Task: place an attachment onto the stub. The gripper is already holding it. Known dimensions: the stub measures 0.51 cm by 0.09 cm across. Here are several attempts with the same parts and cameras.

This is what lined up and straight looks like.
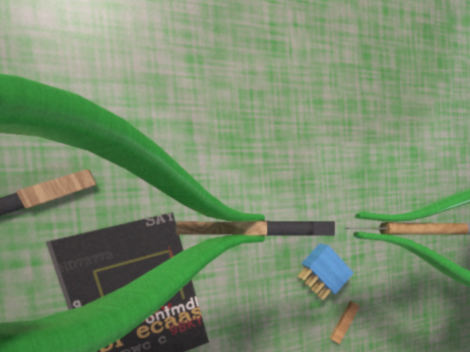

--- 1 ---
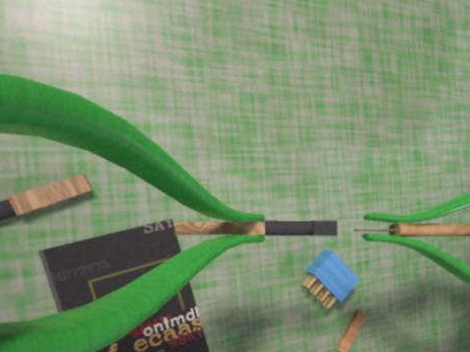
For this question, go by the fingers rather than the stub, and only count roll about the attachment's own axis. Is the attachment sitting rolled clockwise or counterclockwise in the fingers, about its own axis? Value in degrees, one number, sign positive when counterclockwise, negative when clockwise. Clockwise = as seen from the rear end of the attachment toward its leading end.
0
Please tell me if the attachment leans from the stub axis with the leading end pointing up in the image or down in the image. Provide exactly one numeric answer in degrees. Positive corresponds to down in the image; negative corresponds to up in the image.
0
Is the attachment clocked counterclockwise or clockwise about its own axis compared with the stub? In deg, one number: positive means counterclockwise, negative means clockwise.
-2
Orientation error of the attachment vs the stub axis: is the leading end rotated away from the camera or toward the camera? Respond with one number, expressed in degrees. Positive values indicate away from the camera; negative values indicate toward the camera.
-8
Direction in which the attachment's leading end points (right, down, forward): [0.96, 0.01, 0.29]

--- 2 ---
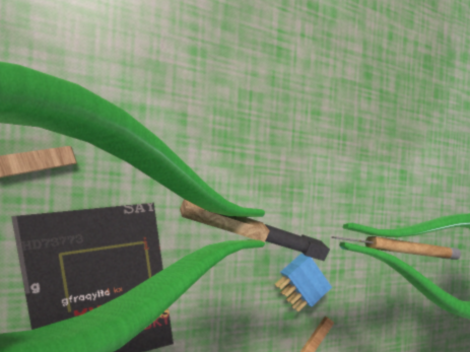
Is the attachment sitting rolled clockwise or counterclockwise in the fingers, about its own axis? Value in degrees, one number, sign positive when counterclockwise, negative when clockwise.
-23
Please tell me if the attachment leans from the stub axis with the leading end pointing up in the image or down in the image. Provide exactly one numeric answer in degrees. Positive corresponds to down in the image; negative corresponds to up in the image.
9
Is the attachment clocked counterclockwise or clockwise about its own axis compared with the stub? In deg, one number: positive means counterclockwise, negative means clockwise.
-22
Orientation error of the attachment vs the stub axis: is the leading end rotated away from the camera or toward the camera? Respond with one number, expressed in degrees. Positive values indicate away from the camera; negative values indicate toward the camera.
4
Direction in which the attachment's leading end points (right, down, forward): [0.80, 0.30, 0.52]
